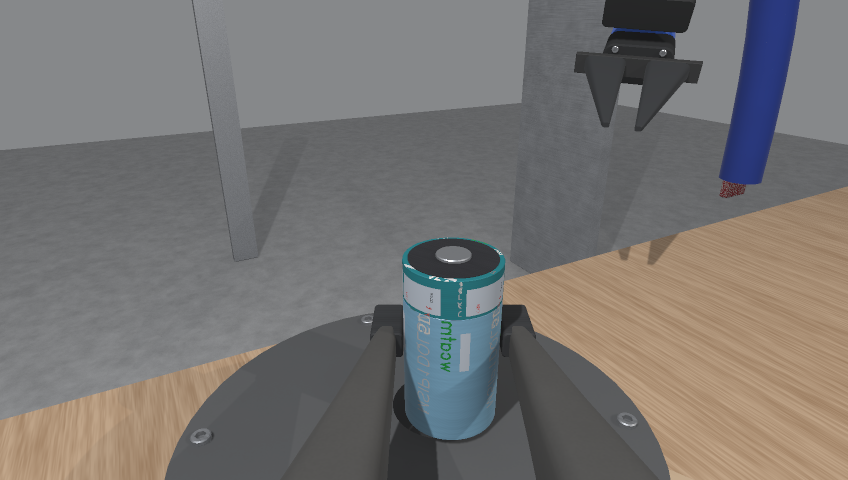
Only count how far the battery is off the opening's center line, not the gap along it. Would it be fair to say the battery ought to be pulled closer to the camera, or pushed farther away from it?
pushed
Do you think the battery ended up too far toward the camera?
Yes
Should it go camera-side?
No.
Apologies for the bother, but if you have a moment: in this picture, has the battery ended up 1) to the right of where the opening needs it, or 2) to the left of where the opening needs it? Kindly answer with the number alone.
1
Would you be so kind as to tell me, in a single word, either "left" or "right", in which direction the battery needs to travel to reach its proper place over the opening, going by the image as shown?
left
